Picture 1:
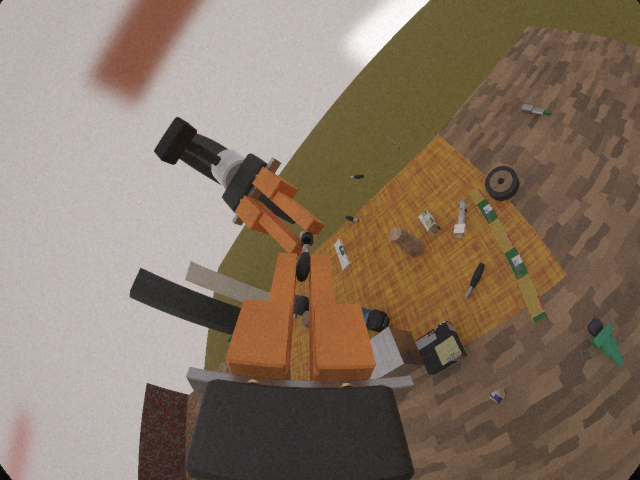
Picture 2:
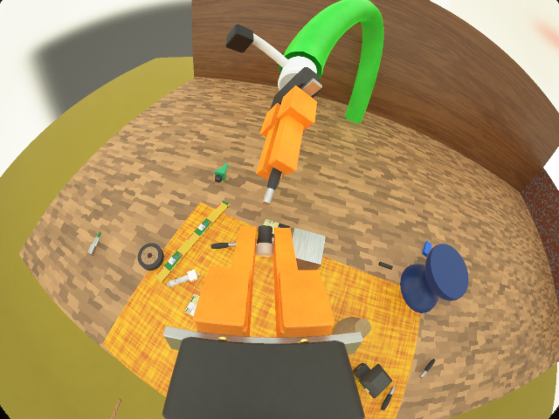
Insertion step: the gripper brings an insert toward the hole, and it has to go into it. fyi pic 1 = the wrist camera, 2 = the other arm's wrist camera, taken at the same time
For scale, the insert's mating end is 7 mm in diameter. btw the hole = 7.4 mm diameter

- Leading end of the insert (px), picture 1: (307, 247)
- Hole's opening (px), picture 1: (307, 241)
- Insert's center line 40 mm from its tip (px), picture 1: (301, 275)
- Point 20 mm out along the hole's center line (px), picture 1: (307, 247)
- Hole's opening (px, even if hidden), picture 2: (265, 226)
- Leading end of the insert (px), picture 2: (266, 203)
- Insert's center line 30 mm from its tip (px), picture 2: (275, 174)
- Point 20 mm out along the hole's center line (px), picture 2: (266, 203)
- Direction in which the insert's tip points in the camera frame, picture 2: [-0.26, 0.89, -0.38]
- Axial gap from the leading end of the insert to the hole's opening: 20.2 mm
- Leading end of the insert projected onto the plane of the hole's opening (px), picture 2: (265, 226)
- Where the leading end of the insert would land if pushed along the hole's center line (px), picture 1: (307, 241)
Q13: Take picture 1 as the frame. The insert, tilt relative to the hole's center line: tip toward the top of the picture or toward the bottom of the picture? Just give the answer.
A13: Up
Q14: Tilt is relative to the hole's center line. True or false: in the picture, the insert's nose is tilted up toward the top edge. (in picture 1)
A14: True
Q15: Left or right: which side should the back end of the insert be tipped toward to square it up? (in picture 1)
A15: Right
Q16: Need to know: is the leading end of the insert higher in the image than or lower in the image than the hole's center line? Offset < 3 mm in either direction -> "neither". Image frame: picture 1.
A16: neither
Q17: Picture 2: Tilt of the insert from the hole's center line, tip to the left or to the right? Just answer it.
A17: Left
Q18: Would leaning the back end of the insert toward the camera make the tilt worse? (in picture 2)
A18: No
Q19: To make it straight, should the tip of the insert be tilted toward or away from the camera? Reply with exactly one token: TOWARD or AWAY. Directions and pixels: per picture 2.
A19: AWAY
